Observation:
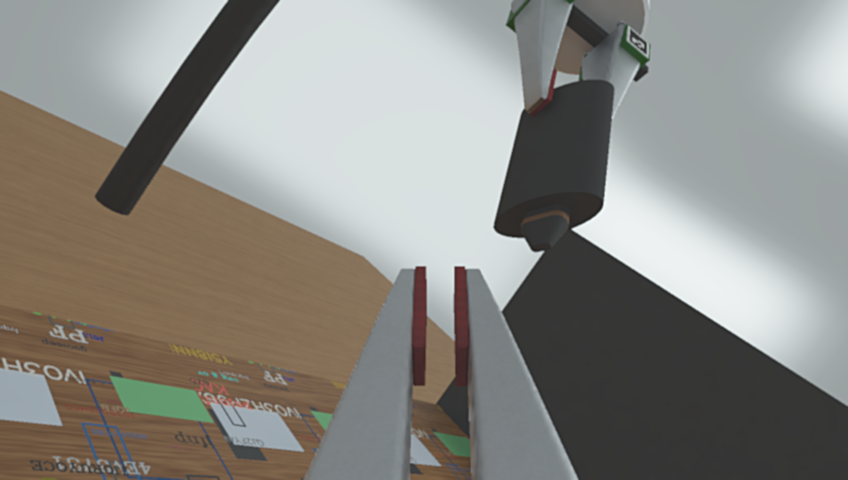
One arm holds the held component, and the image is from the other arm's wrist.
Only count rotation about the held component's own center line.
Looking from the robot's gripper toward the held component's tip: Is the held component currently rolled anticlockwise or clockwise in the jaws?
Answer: Anticlockwise
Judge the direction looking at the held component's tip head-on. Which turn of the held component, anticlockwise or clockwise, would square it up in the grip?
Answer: Anticlockwise
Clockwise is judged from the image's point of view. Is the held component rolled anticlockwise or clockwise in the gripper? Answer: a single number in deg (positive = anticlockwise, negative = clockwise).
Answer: -22.4
